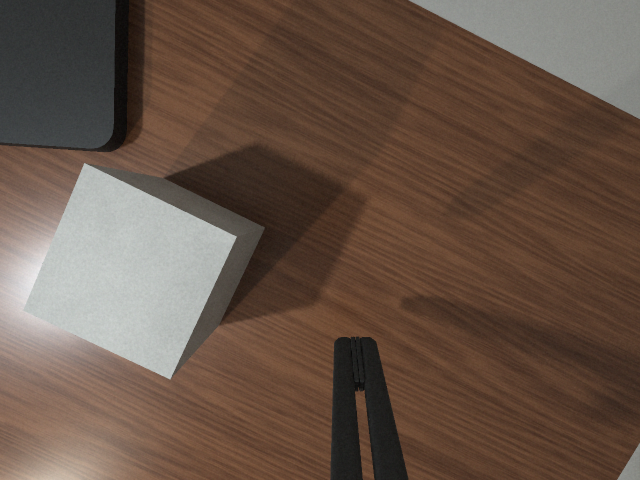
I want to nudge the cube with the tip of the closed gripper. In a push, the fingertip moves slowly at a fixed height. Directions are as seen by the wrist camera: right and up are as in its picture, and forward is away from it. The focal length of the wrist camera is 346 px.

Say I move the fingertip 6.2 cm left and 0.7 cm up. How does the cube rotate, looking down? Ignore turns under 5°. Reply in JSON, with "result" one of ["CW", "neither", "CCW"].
{"result": "CW"}

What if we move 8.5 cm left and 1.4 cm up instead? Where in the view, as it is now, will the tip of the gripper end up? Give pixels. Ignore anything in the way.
(107, 300)

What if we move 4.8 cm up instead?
(354, 201)

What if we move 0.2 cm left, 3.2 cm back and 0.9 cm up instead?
(357, 341)
